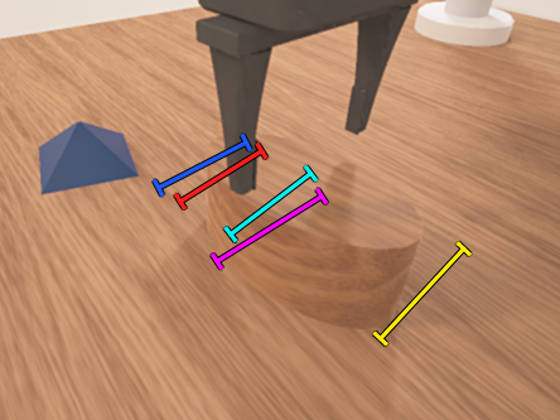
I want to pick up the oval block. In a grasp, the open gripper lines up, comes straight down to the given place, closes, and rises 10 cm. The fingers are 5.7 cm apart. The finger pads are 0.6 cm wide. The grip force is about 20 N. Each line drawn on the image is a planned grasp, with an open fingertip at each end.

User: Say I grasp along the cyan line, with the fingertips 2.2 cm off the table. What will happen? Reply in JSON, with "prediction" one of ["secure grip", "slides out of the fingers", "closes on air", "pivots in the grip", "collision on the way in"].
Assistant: {"prediction": "secure grip"}
